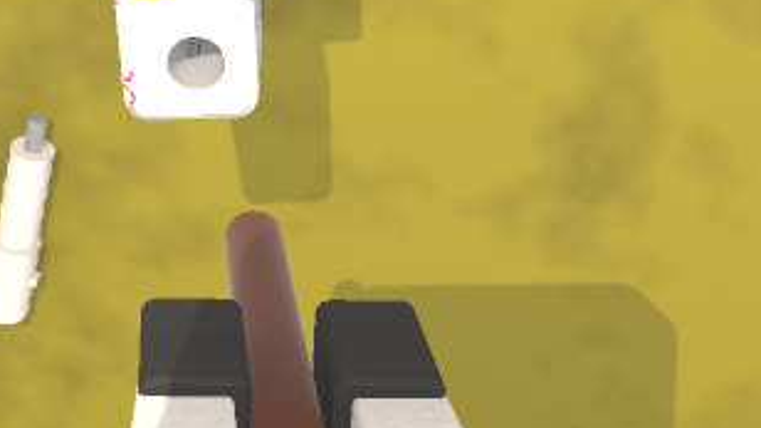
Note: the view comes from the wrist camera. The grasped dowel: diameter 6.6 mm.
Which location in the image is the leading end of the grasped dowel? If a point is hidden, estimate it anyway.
[253, 238]

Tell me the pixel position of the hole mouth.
[196, 63]

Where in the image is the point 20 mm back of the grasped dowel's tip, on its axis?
[265, 312]

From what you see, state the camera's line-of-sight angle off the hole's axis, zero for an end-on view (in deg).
26

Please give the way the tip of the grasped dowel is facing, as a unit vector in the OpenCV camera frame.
[-0.04, -0.27, 0.96]

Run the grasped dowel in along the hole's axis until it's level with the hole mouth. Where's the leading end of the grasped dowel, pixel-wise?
[259, 136]

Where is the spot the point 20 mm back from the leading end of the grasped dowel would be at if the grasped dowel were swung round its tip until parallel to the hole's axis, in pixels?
[247, 344]

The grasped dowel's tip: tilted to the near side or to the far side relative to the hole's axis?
Far side

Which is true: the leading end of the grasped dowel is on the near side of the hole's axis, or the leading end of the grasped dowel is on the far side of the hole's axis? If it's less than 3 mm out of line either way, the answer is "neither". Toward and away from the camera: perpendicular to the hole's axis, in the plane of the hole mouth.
Far side

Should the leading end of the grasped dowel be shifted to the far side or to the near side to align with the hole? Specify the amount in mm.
9.5 mm to the near side
